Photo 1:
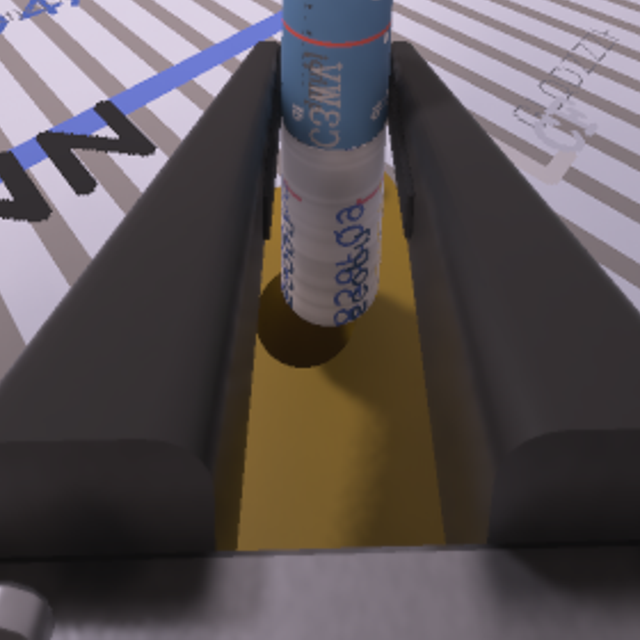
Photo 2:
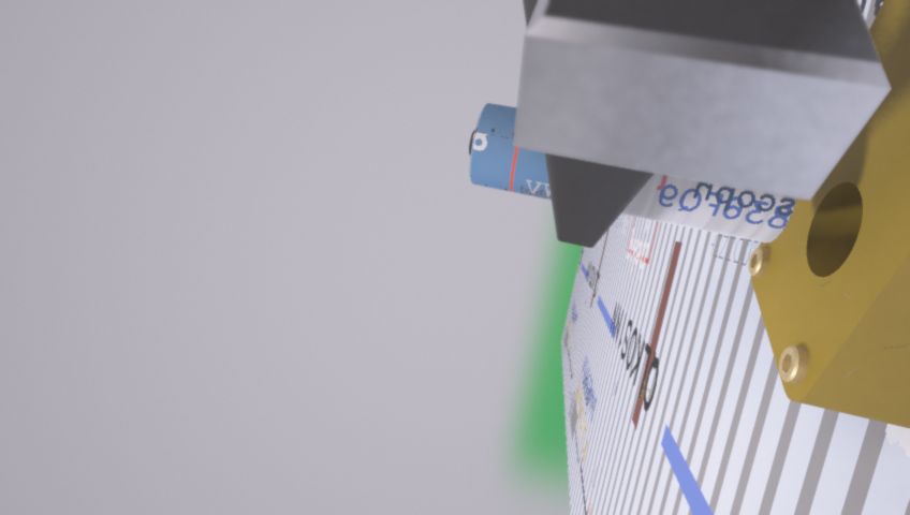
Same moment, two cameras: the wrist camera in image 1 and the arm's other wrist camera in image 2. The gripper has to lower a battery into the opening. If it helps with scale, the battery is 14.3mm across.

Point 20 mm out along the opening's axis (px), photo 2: (699, 205)
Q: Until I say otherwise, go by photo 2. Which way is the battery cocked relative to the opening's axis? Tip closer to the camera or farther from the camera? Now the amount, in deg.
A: Closer, 1°
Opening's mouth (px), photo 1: (305, 311)
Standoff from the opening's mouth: 7.7 mm
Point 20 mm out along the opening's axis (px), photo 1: (305, 201)
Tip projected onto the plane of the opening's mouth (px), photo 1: (329, 318)
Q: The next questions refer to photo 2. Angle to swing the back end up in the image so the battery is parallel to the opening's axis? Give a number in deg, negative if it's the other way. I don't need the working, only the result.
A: 0
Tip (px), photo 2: (780, 199)
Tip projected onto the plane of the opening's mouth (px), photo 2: (832, 209)
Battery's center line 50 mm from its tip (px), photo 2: (479, 143)
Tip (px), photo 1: (330, 276)
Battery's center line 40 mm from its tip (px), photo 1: (336, 30)
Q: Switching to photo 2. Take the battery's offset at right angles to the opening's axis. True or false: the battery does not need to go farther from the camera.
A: True
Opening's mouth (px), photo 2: (832, 229)
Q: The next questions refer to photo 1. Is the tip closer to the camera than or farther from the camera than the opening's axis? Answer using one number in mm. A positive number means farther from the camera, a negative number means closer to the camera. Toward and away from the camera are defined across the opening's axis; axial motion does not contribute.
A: -1.1
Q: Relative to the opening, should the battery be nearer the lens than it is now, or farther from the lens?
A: Farther
